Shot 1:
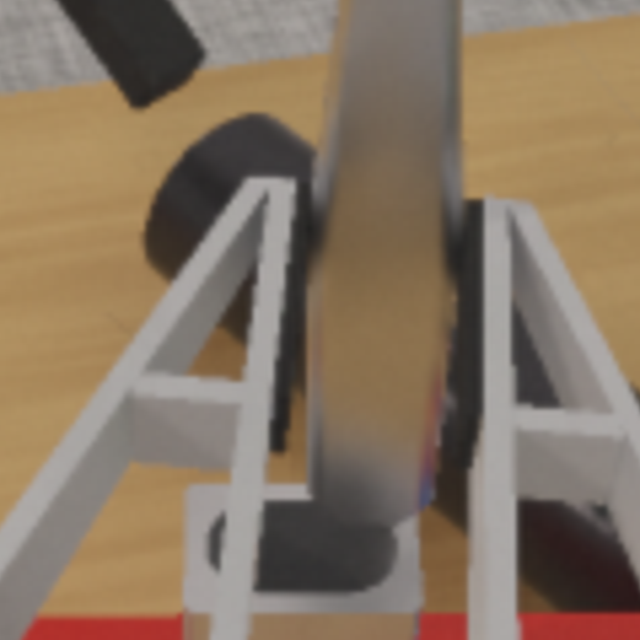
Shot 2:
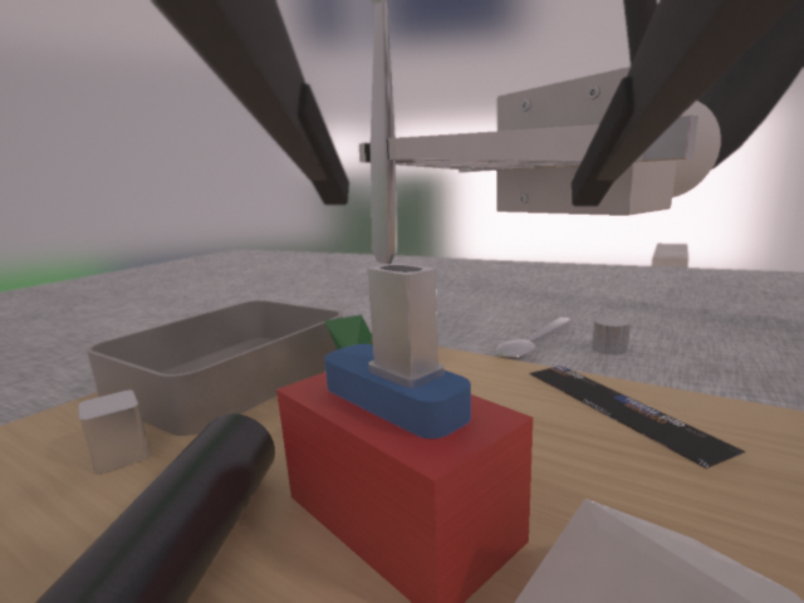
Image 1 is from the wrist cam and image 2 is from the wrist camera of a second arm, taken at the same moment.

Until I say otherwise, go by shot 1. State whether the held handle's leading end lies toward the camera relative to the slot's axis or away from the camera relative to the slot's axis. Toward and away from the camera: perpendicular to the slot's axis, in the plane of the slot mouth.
away
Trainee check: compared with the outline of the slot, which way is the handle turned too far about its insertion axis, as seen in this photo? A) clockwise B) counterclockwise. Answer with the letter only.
A
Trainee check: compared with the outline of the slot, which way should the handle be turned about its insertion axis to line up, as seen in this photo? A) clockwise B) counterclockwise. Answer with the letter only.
B
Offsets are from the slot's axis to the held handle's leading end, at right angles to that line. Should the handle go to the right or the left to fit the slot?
It should go to the left.
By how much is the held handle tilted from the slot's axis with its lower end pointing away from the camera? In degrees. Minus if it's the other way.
2
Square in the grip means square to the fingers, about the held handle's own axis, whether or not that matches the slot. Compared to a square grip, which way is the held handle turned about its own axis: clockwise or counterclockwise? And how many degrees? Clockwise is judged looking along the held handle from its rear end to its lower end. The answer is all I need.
0 degrees
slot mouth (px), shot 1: [302, 546]
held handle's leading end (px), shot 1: [368, 513]
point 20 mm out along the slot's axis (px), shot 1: [314, 410]
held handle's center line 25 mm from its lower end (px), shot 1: [378, 341]
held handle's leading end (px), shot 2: [384, 262]
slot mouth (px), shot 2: [400, 268]
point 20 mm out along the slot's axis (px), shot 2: [397, 209]
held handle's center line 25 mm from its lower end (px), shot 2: [383, 189]
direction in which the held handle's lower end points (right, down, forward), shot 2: [0.00, 0.95, 0.30]
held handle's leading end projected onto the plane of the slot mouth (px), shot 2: [384, 267]
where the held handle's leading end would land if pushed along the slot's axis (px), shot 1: [366, 524]
